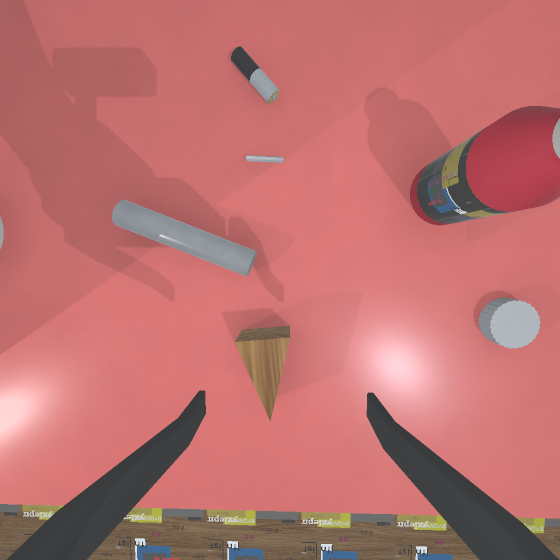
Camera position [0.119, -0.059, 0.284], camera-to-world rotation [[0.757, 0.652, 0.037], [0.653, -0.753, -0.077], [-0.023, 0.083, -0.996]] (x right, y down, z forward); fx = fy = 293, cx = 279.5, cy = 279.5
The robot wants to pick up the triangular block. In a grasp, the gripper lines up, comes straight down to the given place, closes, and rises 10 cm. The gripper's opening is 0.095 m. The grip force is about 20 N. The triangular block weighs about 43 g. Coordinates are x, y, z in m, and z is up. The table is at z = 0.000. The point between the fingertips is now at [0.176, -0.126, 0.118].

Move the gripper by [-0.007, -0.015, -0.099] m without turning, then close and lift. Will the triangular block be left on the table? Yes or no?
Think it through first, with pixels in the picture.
Open fingertips: [219, 357] and [321, 358]
Their height above the table: 0.019 m
Way in: clear.
The fingers overlap it by 0.023 m from their tips.
Width at the pads: 0.035 m
Once gripped, the pads press on it about 20° from head-on.
Weight: about 43 g
Center of mass: [266, 358], 0.001 m horizontally from the middle of where it's gripped
The pads can hold that.
Answer: No

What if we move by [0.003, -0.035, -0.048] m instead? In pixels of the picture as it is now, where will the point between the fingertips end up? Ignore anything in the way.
[259, 408]

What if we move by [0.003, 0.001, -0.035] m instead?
[290, 380]

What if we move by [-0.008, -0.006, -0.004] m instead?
[269, 399]

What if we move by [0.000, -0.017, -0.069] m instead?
[272, 376]

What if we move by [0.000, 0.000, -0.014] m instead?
[285, 392]

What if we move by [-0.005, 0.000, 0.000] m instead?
[279, 398]

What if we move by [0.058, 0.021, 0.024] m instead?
[398, 470]

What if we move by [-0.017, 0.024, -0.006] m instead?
[290, 351]
